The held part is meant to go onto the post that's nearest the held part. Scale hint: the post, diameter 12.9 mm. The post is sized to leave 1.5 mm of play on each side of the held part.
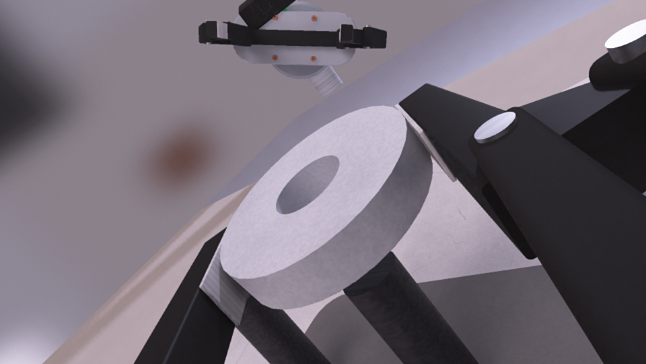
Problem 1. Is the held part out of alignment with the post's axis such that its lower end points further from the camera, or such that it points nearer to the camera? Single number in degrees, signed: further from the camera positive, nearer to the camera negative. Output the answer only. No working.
9.3
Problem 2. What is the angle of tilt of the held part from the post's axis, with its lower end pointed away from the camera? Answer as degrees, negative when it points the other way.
9.3
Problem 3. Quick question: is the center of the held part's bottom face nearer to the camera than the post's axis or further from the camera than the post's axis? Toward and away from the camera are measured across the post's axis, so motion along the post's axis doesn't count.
further
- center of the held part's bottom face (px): (334, 214)
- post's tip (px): (368, 272)
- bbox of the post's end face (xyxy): [343, 250, 395, 296]
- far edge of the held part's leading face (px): (306, 182)
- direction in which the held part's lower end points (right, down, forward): [0.60, 0.69, 0.40]
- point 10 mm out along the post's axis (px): (339, 236)
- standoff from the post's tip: 0.0130 m
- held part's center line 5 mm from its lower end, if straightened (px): (320, 196)
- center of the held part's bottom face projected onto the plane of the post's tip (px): (371, 260)
